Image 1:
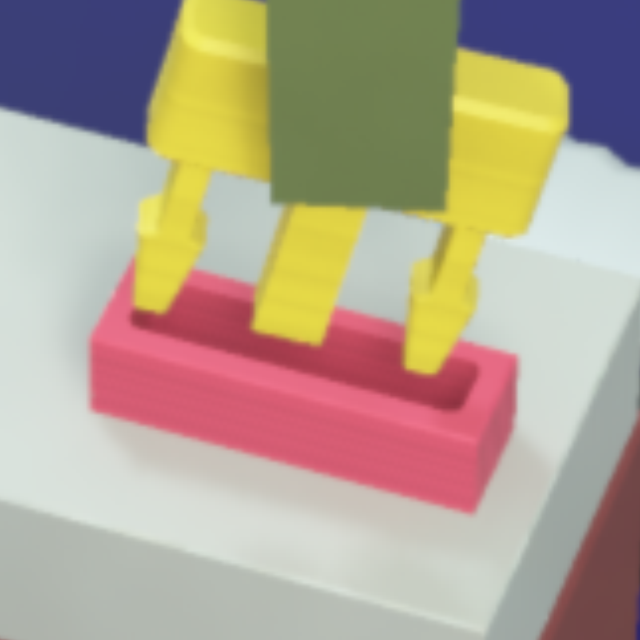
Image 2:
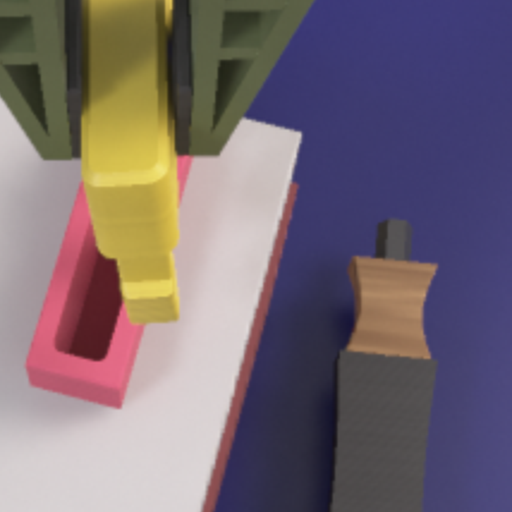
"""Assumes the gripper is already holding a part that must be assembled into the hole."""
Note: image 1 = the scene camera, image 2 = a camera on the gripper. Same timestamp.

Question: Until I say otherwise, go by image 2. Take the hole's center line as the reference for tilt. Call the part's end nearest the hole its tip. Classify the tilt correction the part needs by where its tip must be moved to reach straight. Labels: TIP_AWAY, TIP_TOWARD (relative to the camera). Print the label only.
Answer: TIP_AWAY
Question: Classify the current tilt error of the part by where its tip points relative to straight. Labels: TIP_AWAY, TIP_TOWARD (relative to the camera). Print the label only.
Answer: TIP_TOWARD
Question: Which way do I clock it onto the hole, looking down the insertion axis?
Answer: Clockwise
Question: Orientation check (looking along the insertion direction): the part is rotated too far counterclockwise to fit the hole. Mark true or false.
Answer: True
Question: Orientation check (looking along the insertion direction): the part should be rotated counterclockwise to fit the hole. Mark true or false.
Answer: False
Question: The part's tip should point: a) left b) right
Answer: a
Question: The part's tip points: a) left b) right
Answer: b
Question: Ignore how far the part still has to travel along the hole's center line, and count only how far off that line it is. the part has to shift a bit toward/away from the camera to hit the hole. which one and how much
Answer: away, 1.6 mm
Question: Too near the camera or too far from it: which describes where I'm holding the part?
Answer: Too near the camera.
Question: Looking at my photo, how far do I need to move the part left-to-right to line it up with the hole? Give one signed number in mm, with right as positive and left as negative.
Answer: -5.4 mm
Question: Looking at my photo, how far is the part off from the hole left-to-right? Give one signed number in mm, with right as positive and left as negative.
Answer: +5.4 mm
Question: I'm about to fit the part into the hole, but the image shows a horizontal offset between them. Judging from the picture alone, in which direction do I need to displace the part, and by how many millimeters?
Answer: Left, 5.4 mm.
